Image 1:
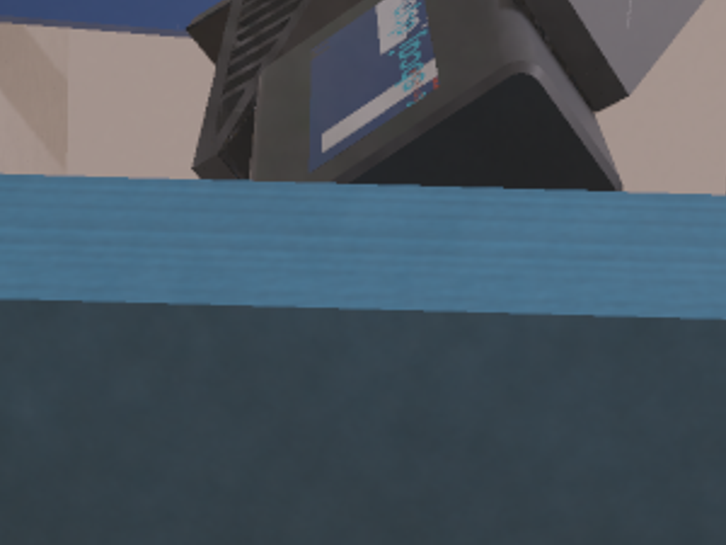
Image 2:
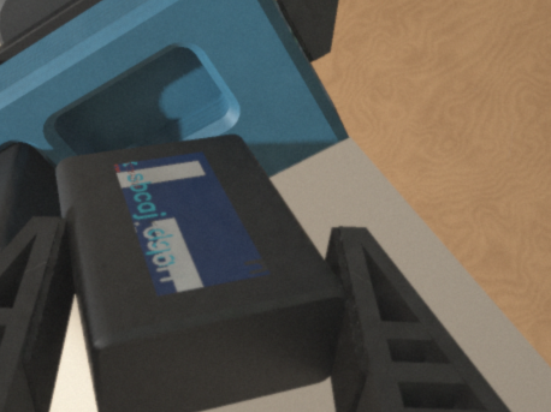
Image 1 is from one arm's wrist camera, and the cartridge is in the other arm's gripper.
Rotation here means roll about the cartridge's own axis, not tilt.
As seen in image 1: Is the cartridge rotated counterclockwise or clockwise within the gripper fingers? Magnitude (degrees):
clockwise, 1°
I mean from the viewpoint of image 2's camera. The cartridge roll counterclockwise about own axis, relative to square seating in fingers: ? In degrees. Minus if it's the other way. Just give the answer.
+1
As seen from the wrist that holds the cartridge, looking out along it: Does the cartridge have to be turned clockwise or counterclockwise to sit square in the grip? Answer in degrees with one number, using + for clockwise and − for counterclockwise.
+1
